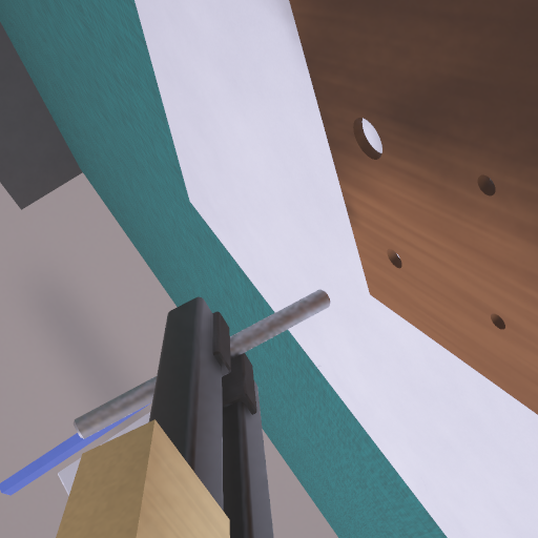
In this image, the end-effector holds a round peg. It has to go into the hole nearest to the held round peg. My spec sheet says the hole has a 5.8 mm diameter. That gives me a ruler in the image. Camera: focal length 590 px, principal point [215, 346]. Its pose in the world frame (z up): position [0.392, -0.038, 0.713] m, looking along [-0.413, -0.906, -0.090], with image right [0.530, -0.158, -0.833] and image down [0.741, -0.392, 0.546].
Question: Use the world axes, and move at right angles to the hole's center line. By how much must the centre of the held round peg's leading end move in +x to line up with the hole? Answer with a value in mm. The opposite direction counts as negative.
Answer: 3.2
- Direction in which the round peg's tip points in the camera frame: [0.87, -0.46, 0.16]

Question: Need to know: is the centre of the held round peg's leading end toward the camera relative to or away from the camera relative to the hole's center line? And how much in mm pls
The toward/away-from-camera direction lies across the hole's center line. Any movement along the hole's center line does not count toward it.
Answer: Away, 4.9 mm
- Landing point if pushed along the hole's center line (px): [384, 258]
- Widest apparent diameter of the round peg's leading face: 15 px
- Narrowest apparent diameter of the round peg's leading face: 6 px

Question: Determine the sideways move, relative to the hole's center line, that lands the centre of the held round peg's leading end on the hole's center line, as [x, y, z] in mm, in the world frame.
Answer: [3.2, 4.0, 0.0]
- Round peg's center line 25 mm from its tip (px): [243, 341]

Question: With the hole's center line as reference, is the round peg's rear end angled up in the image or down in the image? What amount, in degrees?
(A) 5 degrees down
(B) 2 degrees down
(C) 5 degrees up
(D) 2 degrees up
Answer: C

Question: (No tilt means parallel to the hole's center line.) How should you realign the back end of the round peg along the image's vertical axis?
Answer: Tilt it down
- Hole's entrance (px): [394, 258]

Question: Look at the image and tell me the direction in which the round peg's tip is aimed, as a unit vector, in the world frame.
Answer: [0.05, -0.11, -0.99]

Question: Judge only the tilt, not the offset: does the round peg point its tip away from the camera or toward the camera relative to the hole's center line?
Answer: Away

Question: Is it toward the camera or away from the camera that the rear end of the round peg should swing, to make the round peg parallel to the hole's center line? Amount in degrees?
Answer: Away, 4 degrees
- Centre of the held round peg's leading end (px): [325, 297]
